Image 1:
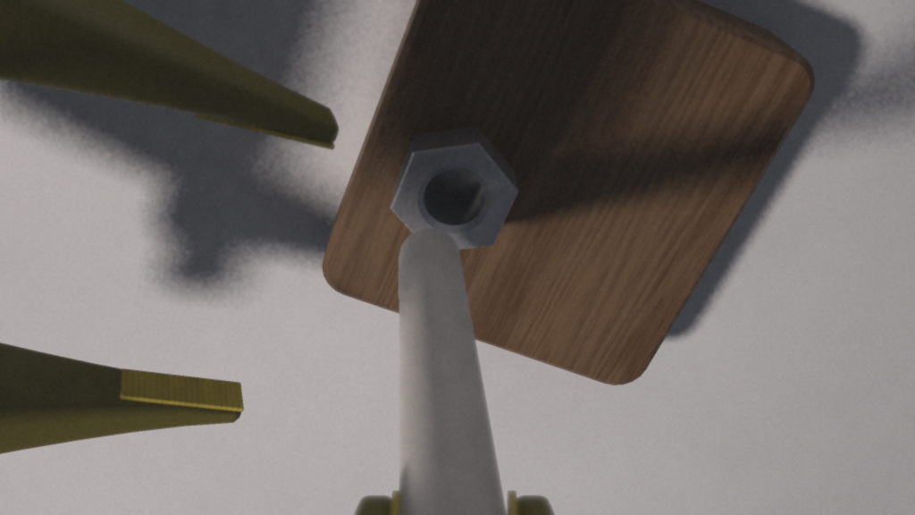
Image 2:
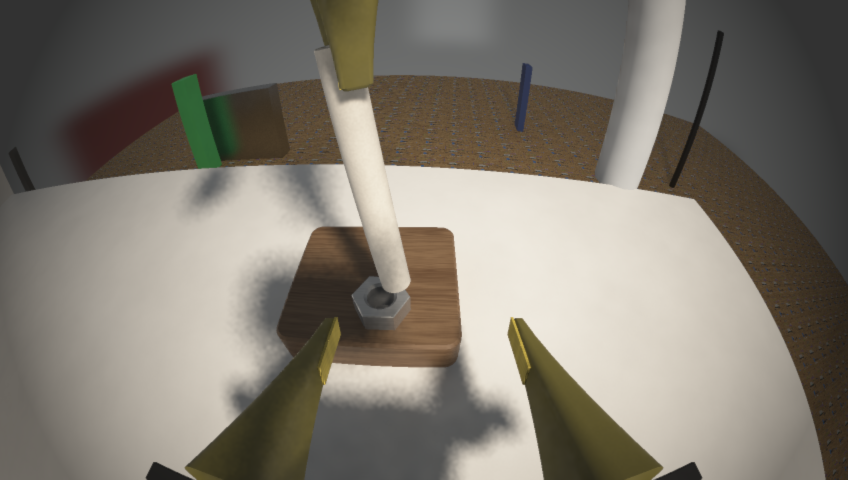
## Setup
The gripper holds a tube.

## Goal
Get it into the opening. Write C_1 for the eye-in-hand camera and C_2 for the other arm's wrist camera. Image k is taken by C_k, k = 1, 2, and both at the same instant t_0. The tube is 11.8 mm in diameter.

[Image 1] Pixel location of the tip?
(429, 257)
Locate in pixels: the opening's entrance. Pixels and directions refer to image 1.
(454, 200)
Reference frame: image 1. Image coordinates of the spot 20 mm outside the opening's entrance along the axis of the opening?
(453, 245)
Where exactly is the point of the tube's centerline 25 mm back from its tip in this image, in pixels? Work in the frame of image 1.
(434, 310)
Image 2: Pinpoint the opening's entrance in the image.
(380, 295)
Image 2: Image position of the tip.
(396, 281)
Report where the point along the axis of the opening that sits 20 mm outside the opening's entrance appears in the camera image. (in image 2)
(375, 264)
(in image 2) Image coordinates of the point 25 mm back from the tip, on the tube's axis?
(382, 234)
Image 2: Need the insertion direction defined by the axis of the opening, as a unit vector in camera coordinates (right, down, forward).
[-0.01, 0.74, 0.67]
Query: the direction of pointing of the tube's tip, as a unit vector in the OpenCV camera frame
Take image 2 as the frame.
[0.12, 0.75, 0.65]
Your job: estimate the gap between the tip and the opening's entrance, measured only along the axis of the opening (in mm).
12.1
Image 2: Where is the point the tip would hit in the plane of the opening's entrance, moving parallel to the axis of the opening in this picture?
(397, 299)
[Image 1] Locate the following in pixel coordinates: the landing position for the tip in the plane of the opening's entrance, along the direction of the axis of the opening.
(431, 229)
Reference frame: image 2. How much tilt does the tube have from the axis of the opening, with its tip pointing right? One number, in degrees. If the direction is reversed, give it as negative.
7
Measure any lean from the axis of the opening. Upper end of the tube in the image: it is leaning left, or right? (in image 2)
left
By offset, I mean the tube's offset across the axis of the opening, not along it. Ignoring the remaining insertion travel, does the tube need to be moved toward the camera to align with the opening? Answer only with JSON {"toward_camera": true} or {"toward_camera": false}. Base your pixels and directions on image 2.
{"toward_camera": false}
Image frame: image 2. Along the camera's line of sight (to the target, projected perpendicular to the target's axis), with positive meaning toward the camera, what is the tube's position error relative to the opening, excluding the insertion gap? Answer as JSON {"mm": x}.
{"mm": 3.4}
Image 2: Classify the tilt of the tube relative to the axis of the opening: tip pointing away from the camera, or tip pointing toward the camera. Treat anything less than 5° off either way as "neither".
neither
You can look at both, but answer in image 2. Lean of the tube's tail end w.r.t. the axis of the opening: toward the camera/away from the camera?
Away
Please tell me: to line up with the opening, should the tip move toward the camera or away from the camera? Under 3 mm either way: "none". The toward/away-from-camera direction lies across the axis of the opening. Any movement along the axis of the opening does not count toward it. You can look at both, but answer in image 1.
Toward
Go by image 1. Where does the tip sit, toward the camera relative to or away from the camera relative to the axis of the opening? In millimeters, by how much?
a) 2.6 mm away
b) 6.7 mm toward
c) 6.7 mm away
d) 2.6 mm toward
c
